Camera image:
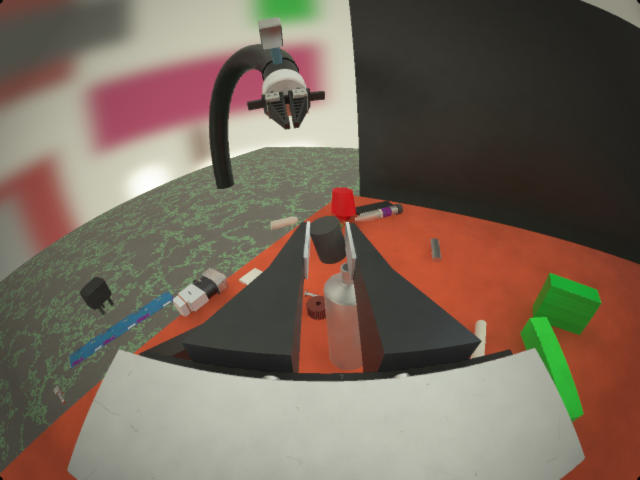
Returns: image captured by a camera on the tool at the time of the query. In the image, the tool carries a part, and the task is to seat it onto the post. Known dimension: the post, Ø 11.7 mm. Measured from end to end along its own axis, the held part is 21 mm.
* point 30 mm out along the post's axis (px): (348, 227)
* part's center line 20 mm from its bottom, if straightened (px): (331, 224)
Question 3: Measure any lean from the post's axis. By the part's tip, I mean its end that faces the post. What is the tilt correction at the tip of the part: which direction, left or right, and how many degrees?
Left, 11.8°
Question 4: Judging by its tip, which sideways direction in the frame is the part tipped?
Right
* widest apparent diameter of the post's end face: 17 px
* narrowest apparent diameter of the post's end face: 10 px
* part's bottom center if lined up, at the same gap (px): (349, 244)
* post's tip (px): (349, 267)
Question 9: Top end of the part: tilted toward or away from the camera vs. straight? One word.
toward
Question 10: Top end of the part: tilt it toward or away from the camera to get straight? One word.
away
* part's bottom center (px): (333, 254)
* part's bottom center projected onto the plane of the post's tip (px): (334, 277)
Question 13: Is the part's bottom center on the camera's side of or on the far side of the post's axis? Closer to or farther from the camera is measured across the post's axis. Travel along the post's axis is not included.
camera's side
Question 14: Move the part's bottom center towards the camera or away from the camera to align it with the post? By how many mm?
away, 10 mm
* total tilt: 13.3°
